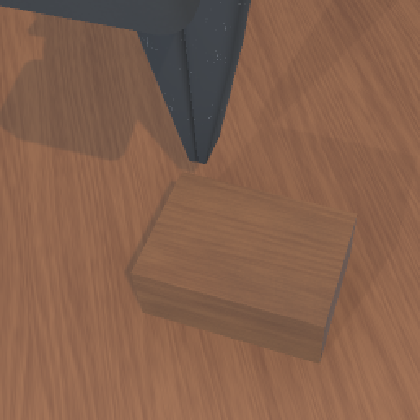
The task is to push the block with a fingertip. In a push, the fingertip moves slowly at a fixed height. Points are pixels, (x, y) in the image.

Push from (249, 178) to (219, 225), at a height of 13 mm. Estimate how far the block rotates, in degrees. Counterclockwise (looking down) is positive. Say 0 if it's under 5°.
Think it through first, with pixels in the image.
In the image, it goes mostly down.
The center of mass is at (248, 263).
The push's line passes left of the center of mass.
Pushing down, left of the center of mass, turns it counterclockwise.
Answer: 18
